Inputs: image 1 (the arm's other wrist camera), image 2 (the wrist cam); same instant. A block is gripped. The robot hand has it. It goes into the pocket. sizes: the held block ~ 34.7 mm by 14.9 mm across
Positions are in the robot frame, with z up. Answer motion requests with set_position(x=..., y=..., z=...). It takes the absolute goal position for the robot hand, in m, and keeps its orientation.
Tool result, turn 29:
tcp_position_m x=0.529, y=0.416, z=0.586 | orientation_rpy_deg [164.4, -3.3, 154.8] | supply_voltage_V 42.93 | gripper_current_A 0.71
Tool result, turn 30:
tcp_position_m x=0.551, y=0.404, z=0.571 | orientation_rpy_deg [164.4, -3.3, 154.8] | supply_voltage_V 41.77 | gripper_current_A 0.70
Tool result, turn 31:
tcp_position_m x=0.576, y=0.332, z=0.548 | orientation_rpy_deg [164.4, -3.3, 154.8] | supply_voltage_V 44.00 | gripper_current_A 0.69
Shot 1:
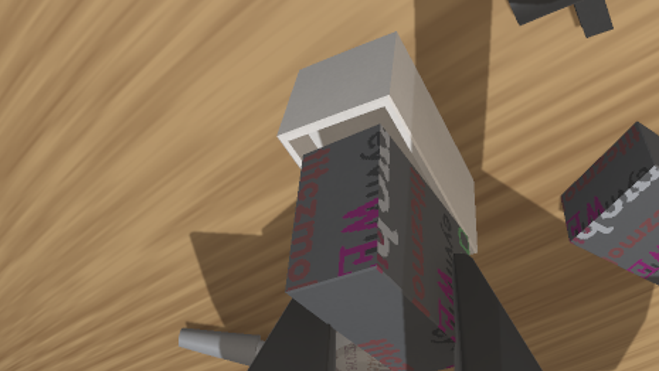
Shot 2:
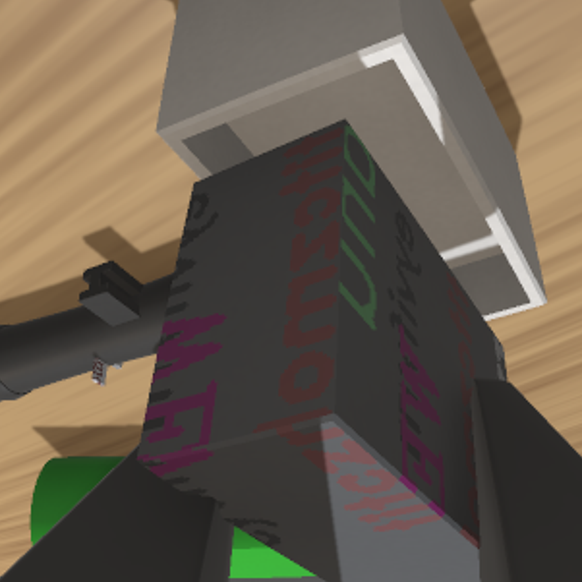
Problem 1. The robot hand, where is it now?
x=0.576, y=0.332, z=0.548
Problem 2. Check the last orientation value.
[164.4, -3.3, 154.8]
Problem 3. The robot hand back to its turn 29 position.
set_position(x=0.529, y=0.416, z=0.586)
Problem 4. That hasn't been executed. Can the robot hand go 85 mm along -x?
set_position(x=0.491, y=0.332, z=0.548)
